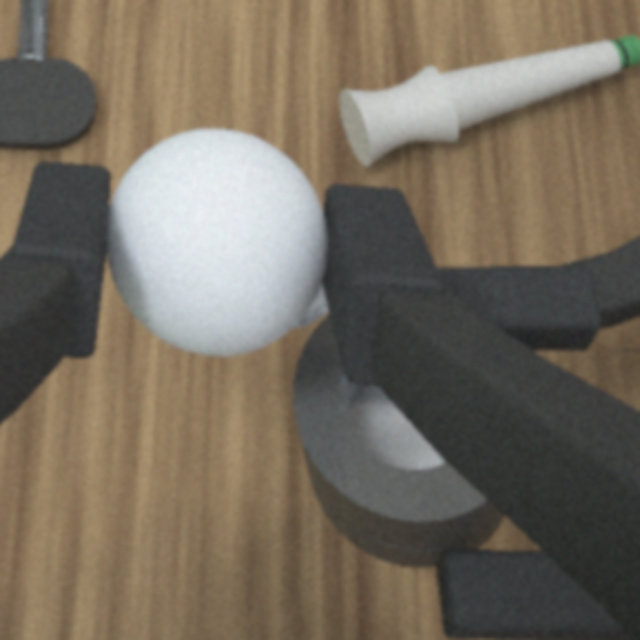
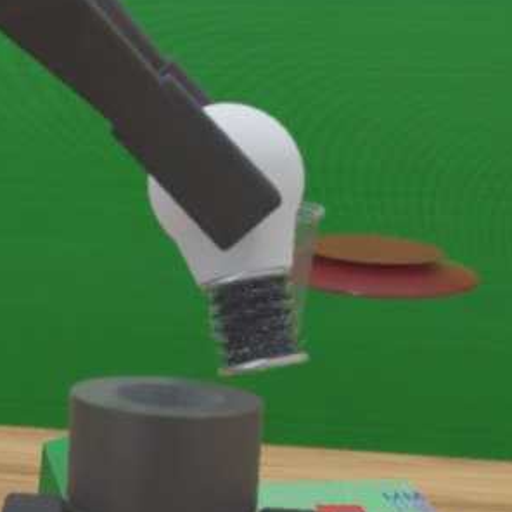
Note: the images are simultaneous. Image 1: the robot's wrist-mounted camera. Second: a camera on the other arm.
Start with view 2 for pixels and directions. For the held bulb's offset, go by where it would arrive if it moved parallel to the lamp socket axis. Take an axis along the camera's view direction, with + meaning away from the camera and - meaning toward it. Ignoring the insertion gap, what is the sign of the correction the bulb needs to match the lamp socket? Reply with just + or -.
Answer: -
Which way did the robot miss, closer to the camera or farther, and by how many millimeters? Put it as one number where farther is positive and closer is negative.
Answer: +14 mm
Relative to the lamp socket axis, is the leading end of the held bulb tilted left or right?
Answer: right
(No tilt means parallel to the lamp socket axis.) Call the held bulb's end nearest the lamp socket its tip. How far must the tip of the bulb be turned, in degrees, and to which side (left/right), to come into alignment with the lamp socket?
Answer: 14.5 degrees, left
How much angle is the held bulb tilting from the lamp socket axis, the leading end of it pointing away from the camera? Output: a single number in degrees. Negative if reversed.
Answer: -11.2
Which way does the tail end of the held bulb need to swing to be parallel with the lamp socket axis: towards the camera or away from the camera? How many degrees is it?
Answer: towards, 11.2°
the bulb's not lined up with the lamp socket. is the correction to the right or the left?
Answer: to the left
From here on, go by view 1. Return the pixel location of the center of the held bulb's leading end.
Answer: [288, 272]
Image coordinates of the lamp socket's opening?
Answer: [408, 399]
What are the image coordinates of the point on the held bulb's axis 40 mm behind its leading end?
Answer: [180, 225]
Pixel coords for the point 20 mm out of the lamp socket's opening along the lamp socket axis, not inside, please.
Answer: [407, 344]
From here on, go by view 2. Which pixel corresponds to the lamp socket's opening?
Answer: [165, 394]
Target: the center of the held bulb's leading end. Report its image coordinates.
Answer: [263, 368]
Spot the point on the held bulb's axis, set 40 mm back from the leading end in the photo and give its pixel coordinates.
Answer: [210, 112]
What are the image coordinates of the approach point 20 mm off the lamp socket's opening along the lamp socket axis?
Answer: [173, 251]
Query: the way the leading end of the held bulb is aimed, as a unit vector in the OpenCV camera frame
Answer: [0.17, 0.97, -0.15]
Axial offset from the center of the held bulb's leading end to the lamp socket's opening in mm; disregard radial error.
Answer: 2 mm
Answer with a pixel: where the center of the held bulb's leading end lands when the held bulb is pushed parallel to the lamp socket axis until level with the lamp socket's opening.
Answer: [262, 383]
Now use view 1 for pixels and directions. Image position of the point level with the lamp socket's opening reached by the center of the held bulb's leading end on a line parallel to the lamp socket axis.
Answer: [289, 278]
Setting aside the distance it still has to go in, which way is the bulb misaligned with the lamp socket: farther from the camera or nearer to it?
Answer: Farther
